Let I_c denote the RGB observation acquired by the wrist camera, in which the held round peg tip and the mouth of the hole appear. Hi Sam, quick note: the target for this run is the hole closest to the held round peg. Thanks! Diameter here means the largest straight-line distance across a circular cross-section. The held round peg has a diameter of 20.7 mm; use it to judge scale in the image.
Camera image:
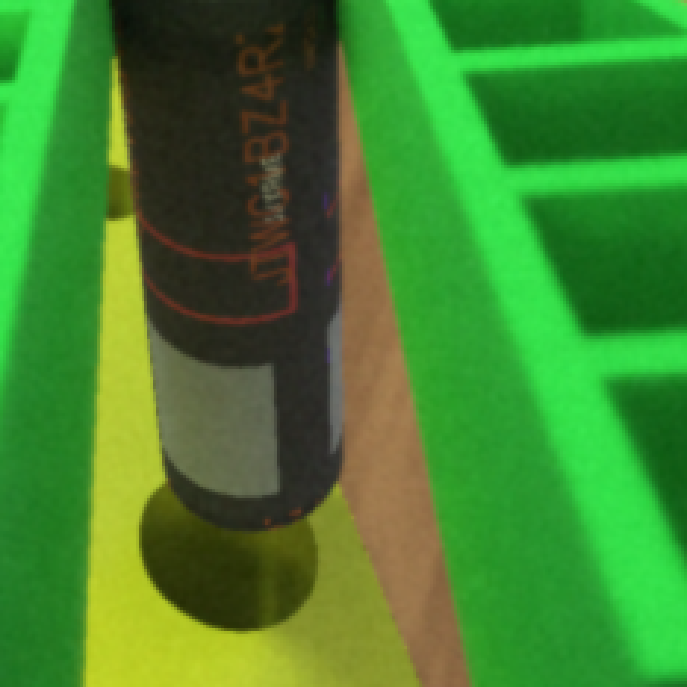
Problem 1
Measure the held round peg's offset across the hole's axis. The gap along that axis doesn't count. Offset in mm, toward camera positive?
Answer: -4 mm
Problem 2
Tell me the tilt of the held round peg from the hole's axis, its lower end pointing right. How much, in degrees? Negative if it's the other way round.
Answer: 15
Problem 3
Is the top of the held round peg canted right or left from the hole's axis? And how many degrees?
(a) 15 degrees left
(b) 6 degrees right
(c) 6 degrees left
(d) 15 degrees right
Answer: a
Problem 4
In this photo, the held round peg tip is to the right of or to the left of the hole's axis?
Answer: Left
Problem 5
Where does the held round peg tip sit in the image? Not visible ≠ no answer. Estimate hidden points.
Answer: [252, 452]
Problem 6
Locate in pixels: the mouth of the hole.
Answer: [229, 545]
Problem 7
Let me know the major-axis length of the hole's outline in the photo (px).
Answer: 187 px
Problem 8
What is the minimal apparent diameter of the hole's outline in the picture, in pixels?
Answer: 157 px
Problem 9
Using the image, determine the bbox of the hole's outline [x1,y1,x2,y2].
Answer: [138, 465, 318, 632]
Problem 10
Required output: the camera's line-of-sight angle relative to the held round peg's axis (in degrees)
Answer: 36 degrees
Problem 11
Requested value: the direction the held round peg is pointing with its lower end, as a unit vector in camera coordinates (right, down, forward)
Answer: [0.06, 0.80, 0.60]
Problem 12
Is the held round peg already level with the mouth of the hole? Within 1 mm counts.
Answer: No
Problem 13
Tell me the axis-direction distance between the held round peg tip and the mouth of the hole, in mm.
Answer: 13 mm
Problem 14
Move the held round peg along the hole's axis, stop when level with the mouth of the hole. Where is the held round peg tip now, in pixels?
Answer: [228, 516]
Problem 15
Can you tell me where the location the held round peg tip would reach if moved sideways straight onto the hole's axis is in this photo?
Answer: [253, 481]
